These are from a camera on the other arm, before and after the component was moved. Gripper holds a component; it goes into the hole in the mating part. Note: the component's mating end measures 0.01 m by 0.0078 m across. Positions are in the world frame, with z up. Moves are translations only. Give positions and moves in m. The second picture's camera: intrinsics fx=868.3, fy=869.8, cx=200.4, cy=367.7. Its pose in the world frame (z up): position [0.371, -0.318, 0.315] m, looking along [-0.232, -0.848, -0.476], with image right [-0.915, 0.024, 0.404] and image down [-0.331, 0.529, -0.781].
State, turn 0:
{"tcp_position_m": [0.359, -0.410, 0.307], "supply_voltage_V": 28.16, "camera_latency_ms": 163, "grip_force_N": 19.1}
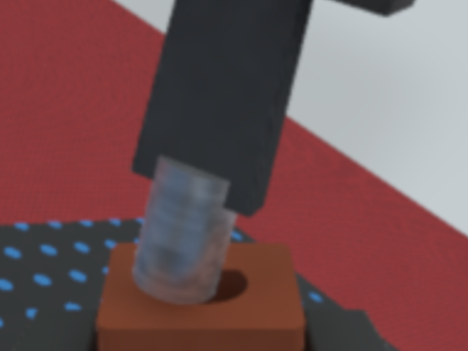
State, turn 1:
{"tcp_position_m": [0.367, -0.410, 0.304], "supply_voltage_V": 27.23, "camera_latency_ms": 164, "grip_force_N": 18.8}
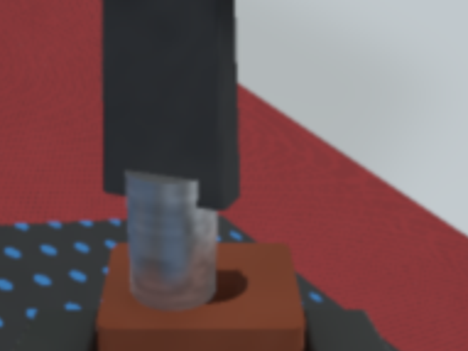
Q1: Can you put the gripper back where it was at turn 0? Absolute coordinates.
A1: [0.359, -0.410, 0.307]

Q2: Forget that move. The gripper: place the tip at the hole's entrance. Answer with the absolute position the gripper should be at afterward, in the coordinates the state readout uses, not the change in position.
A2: [0.364, -0.413, 0.305]
